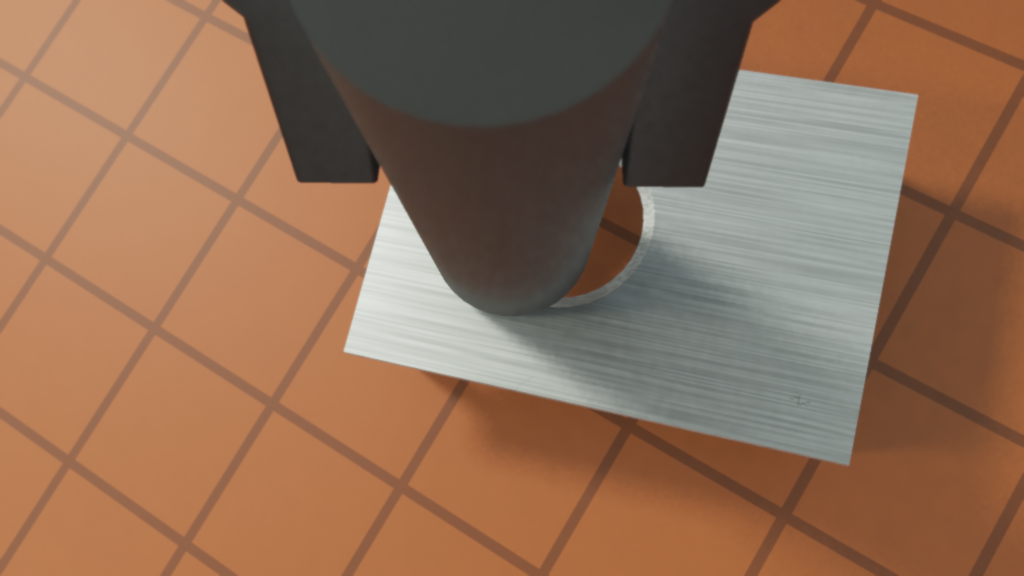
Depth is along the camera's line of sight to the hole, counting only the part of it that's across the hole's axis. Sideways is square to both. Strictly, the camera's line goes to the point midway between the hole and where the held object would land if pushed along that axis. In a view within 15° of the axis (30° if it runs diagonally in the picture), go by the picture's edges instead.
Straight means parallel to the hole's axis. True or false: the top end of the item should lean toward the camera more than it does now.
False

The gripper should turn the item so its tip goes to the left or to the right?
So the tip goes to the right.

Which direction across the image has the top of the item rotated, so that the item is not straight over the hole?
Right

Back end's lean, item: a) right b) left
a

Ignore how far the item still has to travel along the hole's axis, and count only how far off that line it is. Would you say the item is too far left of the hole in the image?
Yes
